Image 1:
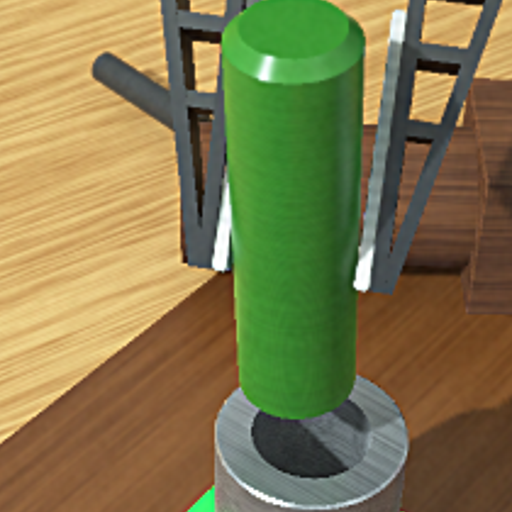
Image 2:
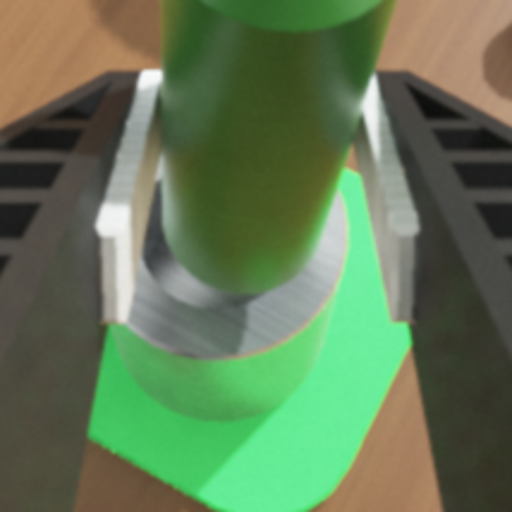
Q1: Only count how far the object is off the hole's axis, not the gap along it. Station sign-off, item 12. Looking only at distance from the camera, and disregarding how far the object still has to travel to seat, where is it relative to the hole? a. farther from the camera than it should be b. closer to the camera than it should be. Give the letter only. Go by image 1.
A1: a
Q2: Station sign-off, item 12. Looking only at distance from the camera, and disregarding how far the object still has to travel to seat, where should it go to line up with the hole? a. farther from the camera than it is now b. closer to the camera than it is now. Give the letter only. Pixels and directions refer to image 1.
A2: b
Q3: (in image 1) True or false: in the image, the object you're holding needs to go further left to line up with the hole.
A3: False
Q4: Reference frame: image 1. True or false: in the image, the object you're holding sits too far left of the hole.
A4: True
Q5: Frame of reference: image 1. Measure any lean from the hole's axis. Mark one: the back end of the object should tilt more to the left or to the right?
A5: right
